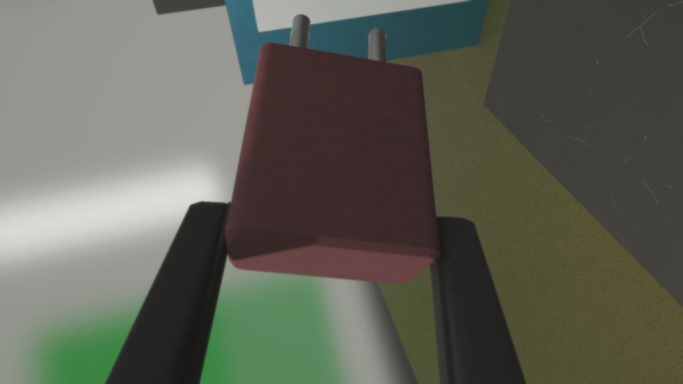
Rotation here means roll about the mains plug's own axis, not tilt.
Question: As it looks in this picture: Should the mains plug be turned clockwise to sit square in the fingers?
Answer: No
